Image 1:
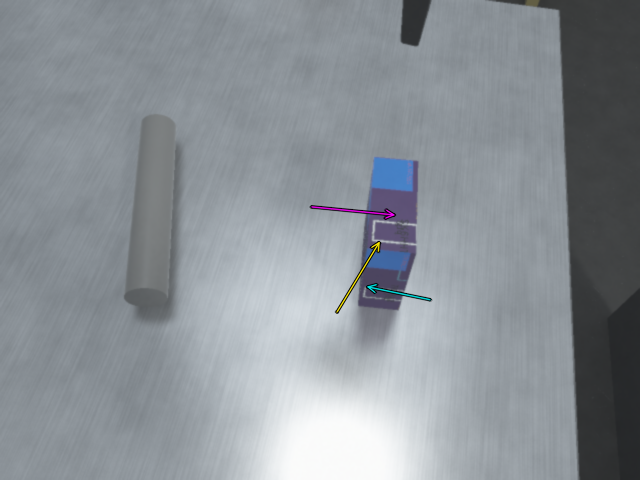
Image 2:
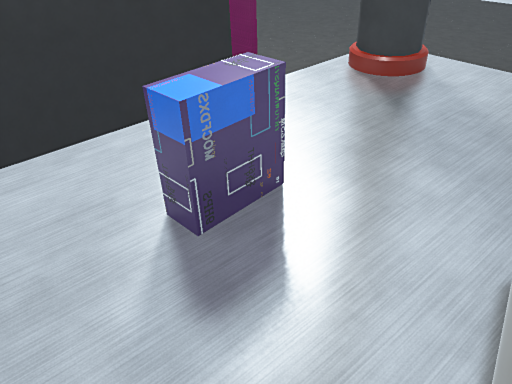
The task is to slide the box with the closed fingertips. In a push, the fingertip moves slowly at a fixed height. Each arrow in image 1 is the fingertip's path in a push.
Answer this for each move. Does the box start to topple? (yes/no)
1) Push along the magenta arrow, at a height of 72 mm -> yes
